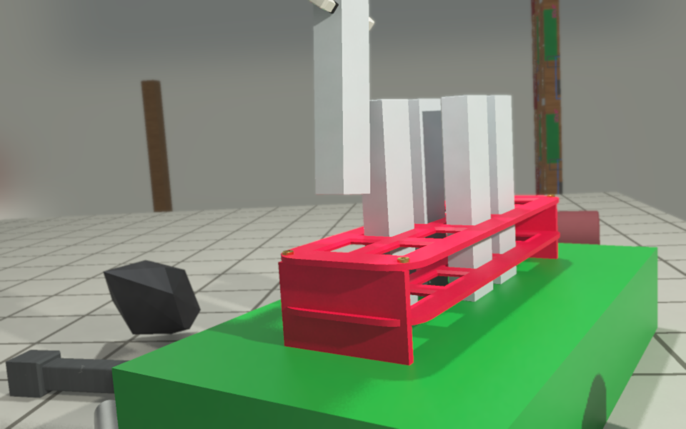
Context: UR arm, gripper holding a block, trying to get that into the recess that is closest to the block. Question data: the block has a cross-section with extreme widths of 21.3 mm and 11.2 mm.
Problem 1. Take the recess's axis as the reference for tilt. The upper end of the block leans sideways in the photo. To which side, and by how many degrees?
Right, 2.9°
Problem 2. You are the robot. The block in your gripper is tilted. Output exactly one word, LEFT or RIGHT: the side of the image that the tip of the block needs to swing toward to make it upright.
RIGHT
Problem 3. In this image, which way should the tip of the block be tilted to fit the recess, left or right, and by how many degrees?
Right, 2.9 degrees
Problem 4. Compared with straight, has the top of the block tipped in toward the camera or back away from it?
It has tipped 5.3 degrees back away from the camera.
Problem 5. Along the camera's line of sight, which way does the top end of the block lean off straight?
Away from the camera
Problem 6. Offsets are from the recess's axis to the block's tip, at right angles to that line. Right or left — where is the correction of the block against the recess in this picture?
Right
